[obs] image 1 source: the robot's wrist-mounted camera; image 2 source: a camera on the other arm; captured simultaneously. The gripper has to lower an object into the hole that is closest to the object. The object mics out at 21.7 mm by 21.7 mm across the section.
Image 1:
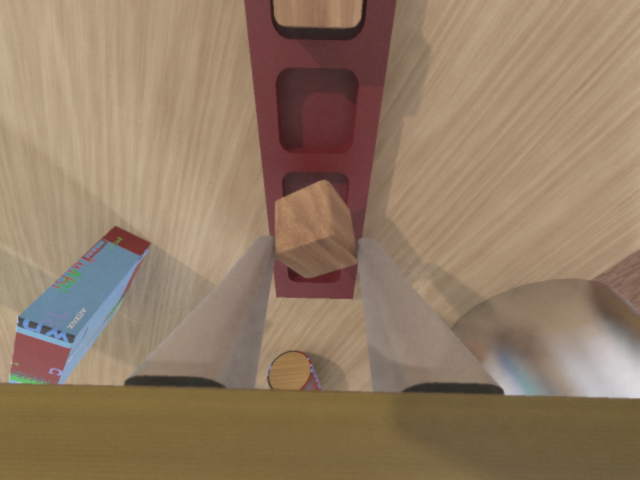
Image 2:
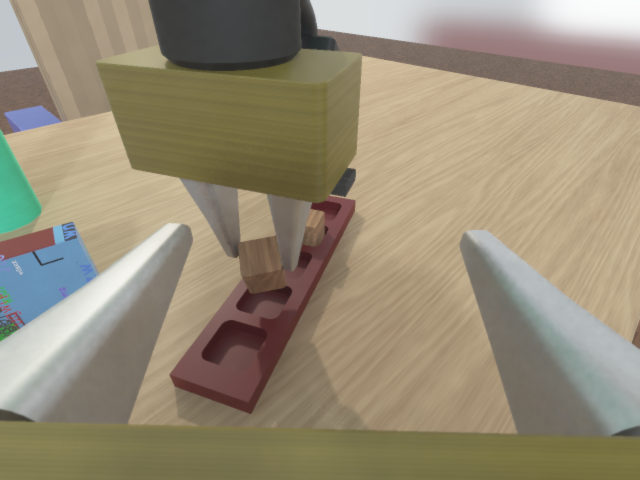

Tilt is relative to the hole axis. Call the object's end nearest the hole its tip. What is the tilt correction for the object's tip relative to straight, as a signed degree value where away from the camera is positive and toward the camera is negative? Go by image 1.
+20°

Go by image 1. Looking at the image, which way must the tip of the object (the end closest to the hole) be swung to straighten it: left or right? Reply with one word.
right

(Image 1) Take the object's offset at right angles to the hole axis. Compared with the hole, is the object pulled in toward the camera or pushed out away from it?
Pulled in

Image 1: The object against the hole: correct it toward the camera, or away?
away

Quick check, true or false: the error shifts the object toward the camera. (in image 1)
True

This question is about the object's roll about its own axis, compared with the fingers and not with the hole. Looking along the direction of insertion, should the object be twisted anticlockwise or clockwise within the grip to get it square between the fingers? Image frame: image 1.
clockwise

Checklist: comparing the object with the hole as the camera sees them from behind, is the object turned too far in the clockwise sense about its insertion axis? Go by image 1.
No

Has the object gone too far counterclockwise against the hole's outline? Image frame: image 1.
Yes

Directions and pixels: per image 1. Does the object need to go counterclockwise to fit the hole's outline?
No
